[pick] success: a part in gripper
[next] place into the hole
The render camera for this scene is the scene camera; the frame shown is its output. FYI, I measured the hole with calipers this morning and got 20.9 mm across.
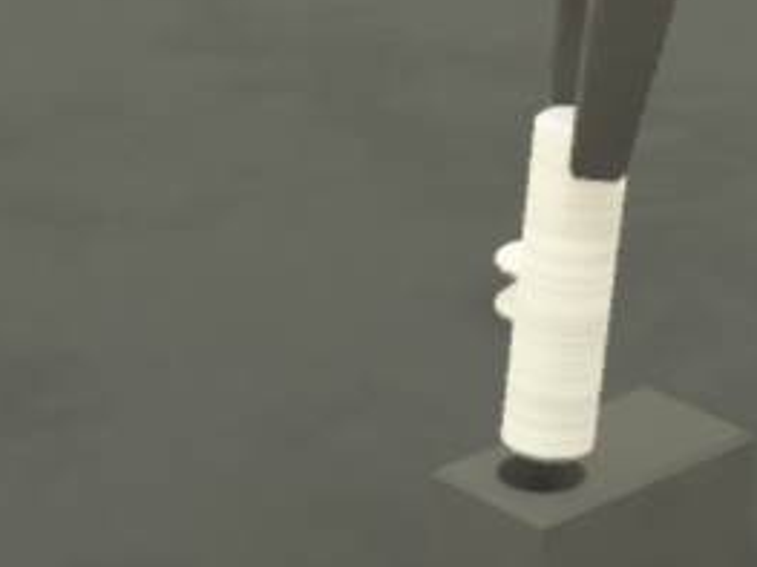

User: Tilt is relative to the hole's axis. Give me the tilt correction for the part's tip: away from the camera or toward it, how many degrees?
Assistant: Away from the camera, 4°

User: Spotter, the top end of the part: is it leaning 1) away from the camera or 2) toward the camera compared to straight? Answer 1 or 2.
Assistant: 1

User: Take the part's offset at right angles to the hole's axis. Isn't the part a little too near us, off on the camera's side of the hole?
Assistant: Yes

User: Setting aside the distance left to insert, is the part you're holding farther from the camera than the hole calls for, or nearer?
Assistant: Nearer

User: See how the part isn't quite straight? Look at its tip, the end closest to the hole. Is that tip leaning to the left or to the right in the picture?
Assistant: Left

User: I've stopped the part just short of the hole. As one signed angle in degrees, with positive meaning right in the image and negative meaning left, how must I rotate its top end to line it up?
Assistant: -4°

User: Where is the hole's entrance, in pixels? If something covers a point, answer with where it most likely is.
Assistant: x=541, y=472

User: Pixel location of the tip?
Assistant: x=546, y=447

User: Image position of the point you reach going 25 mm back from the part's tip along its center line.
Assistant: x=558, y=344

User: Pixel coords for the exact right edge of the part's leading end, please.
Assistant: x=583, y=451

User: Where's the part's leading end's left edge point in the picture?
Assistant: x=509, y=443

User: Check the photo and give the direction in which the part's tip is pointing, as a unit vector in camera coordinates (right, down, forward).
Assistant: [-0.14, 0.91, 0.40]

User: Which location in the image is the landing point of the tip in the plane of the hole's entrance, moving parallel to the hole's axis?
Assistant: x=545, y=485

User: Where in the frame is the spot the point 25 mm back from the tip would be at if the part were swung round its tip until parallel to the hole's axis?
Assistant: x=549, y=346
